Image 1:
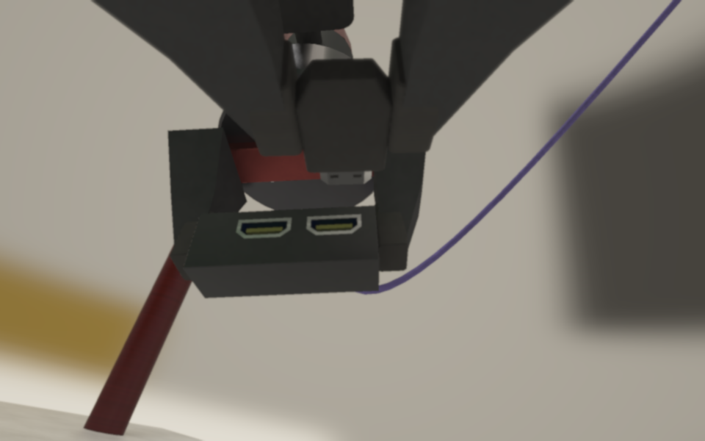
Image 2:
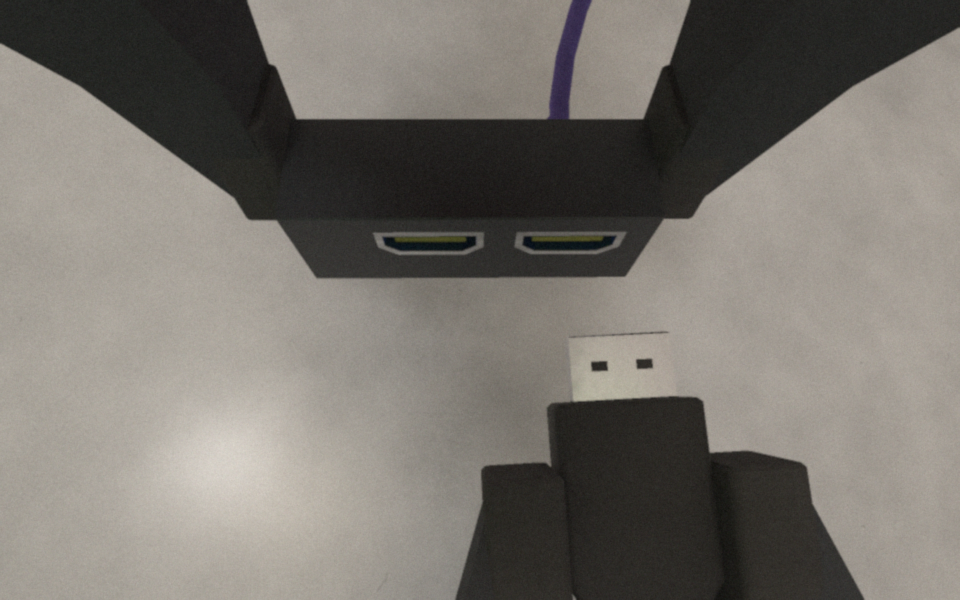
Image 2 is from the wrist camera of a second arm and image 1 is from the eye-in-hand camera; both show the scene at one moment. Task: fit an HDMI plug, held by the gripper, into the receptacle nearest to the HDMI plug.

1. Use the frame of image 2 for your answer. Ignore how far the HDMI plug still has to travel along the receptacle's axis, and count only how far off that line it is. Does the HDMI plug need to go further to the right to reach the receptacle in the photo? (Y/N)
N
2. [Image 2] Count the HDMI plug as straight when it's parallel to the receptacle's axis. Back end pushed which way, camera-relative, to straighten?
Toward the camera.
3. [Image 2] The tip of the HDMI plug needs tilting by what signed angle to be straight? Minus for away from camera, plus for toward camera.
-12°
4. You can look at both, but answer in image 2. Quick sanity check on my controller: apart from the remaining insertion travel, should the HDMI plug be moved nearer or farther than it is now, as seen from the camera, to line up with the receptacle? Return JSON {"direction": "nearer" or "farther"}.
{"direction": "farther"}
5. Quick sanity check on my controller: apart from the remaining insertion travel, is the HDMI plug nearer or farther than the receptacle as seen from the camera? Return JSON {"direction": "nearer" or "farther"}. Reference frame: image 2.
{"direction": "nearer"}
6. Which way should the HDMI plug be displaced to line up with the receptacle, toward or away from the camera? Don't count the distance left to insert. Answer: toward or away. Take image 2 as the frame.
away
